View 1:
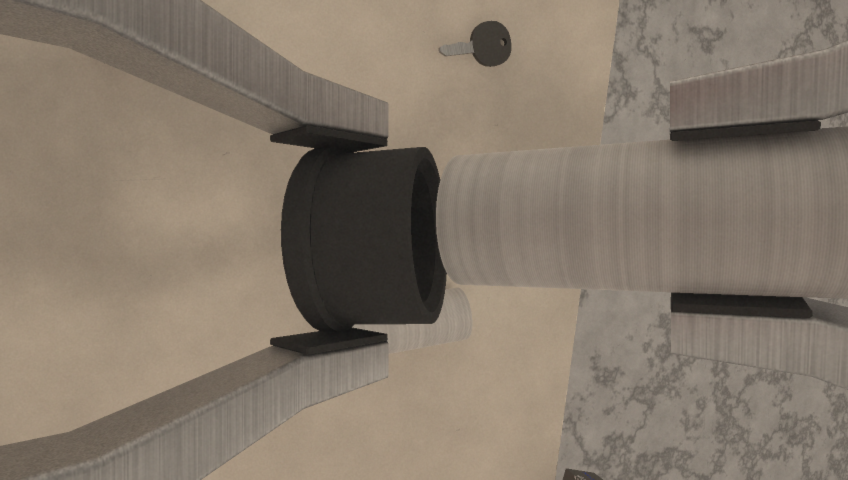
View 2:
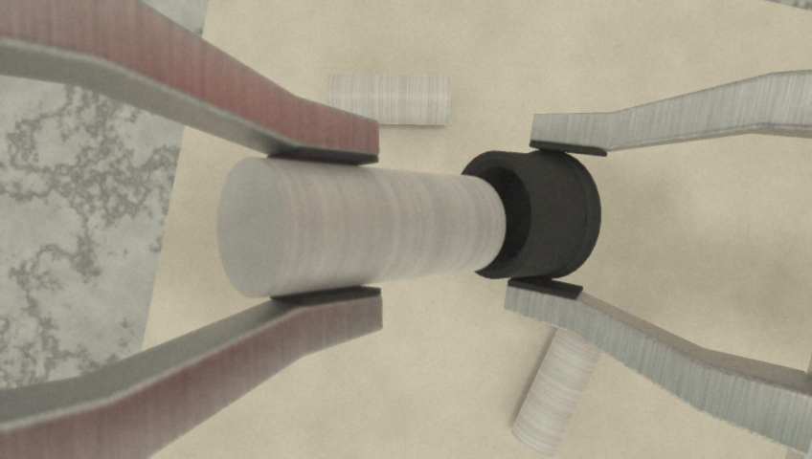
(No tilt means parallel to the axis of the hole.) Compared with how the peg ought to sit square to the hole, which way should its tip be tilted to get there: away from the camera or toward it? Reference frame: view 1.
Toward it
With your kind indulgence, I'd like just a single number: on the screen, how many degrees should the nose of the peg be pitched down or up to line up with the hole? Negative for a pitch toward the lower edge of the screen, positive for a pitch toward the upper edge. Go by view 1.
-2°
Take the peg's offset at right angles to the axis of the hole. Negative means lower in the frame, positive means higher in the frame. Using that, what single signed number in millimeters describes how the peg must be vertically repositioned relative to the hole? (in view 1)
-3 mm
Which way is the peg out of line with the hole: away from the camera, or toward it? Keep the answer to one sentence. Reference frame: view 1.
It is out of line away from the camera.
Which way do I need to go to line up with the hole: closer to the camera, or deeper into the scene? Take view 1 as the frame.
Closer to the camera.
